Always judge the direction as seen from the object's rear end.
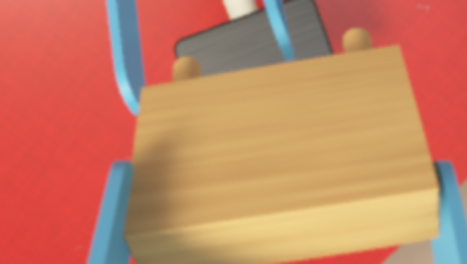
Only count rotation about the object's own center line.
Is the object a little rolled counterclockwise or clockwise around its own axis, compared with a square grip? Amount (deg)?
Counterclockwise, 10°
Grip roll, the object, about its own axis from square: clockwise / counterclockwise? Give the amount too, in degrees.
Counterclockwise, 10°
